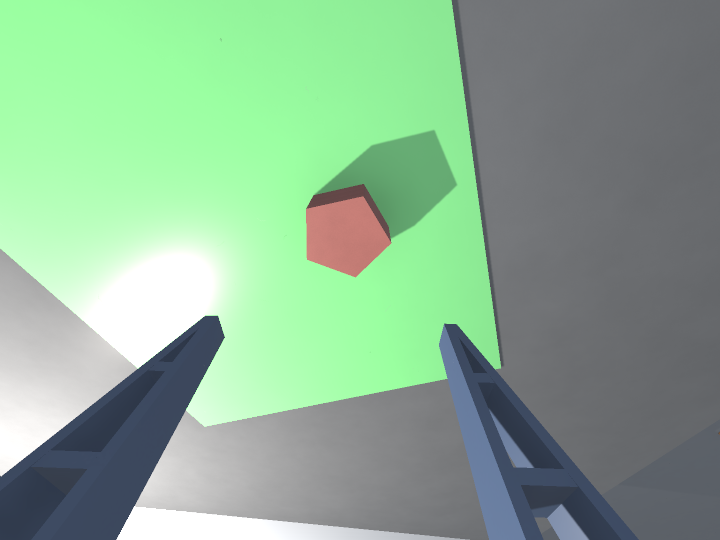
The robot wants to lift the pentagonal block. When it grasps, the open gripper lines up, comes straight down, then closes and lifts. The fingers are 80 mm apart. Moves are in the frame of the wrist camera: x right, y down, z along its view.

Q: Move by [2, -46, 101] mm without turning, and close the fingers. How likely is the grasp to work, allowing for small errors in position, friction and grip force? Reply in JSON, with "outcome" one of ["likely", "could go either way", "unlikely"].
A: {"outcome": "could go either way"}

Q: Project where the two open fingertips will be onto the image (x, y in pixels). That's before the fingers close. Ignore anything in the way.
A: [292, 235] and [403, 239]

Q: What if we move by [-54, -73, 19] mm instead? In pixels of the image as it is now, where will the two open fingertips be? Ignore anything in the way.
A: [118, 149] and [304, 155]

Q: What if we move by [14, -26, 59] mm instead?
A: [296, 261] and [435, 266]

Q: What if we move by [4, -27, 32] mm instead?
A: [263, 256] and [431, 262]
